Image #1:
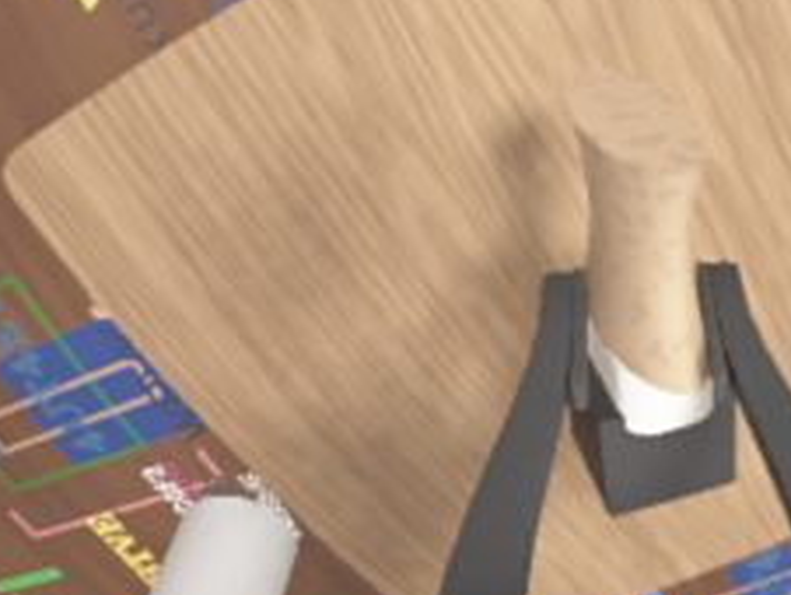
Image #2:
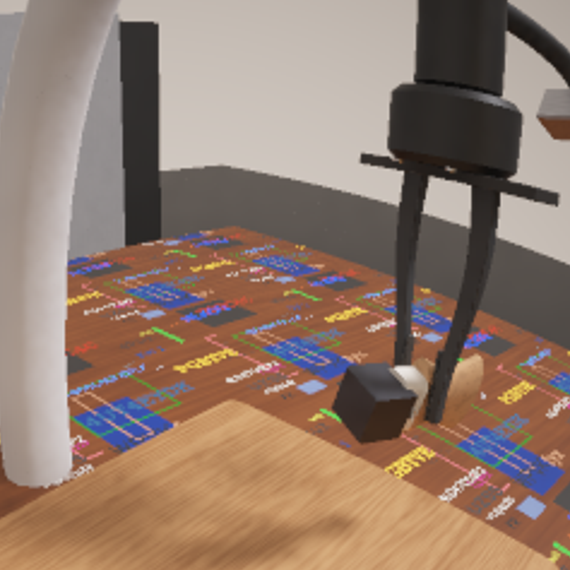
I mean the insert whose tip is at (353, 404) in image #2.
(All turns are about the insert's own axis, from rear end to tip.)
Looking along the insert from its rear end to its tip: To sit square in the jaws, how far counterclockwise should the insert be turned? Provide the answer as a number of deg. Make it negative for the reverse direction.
-17
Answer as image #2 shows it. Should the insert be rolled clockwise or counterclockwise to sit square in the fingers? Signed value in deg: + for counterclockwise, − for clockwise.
17
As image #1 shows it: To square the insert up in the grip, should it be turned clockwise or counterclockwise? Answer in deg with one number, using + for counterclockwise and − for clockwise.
-17
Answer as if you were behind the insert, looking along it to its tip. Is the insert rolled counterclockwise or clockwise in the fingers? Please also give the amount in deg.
counterclockwise, 17 deg
